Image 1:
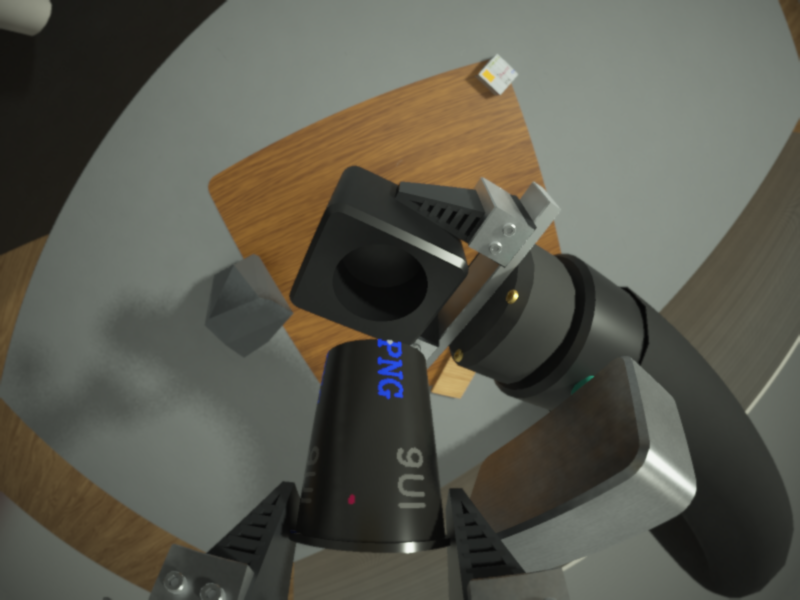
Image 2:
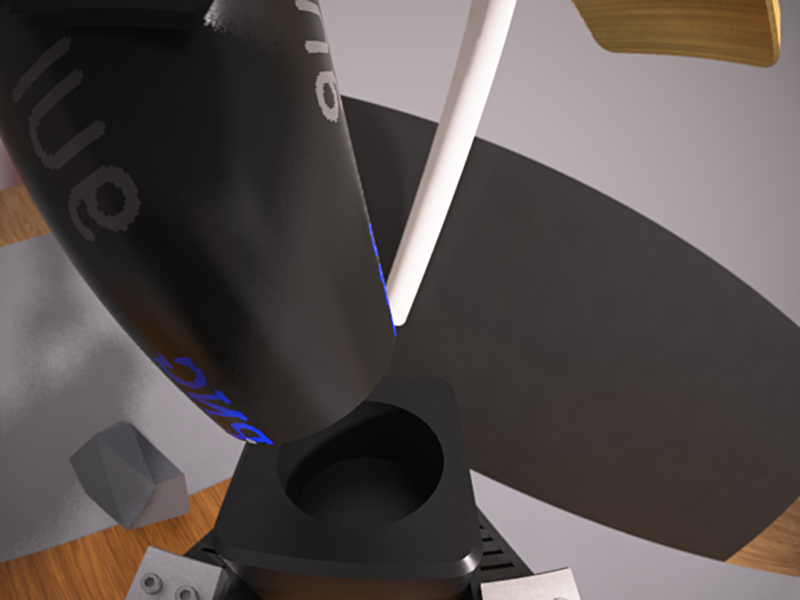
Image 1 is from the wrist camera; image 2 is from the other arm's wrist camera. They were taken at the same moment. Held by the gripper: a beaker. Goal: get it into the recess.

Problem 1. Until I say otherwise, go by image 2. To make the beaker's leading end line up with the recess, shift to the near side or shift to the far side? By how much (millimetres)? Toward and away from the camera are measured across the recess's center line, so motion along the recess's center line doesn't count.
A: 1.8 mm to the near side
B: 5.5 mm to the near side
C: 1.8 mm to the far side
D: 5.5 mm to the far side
C
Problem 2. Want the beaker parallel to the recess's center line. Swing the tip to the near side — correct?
yes
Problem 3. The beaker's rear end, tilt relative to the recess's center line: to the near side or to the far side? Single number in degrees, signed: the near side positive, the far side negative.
5
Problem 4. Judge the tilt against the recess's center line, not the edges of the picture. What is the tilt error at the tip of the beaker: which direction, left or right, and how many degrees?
Right, 17°
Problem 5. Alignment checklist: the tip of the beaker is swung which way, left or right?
right
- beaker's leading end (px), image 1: (375, 361)
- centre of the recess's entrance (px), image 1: (379, 285)
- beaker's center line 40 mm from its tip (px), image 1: (371, 506)
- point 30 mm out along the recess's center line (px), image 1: (373, 355)
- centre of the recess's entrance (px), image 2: (359, 455)
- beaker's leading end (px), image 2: (296, 356)
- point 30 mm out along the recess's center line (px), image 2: (346, 313)
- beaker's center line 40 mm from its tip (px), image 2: (157, 62)
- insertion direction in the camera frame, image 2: [0.00, 0.90, 0.43]
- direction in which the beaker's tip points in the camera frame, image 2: [0.26, 0.80, 0.54]
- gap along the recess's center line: 25.3 mm
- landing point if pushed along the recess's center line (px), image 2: (319, 469)
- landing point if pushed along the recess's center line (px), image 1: (380, 304)
